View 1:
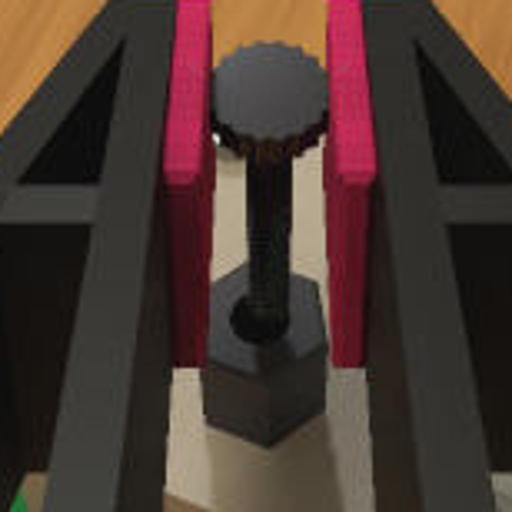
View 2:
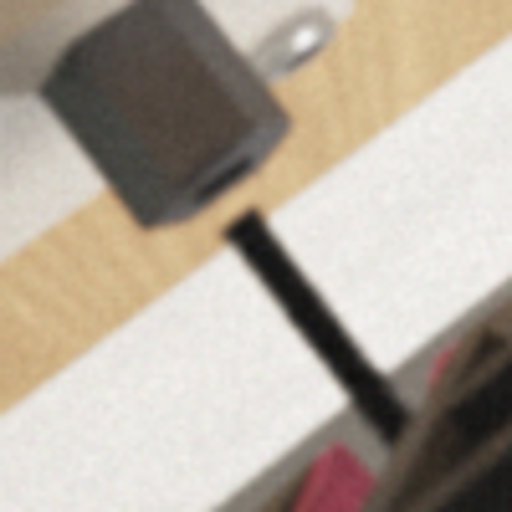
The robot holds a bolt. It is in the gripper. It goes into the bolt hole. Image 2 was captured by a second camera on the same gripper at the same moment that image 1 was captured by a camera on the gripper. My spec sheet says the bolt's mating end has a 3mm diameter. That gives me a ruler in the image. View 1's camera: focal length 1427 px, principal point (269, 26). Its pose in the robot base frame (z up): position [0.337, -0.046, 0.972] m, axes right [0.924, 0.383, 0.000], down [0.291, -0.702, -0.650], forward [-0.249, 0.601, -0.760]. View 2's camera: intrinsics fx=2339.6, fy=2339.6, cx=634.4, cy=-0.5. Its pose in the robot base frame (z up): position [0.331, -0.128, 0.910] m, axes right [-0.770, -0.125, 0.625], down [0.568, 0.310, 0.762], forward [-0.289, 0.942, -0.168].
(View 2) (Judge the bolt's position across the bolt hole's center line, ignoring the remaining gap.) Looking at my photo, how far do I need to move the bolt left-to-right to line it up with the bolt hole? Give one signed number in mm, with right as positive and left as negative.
+0.6 mm

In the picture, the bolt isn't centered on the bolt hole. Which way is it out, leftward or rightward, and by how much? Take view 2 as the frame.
Leftward, 0.6 mm

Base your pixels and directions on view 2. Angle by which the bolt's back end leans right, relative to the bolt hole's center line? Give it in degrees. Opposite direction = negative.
0
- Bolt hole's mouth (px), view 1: (260, 318)
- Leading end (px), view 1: (269, 303)
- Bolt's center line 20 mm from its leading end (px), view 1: (269, 135)
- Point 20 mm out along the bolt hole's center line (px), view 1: (258, 153)
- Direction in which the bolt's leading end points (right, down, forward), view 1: [0.00, 0.65, 0.76]
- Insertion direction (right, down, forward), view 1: [0.00, 0.65, 0.76]
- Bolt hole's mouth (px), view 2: (223, 180)
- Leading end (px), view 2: (237, 218)
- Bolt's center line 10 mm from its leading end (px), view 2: (346, 361)
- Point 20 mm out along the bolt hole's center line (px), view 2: (443, 467)
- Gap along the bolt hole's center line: 2.2 mm
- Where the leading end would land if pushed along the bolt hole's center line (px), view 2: (213, 188)
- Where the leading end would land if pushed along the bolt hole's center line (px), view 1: (269, 319)
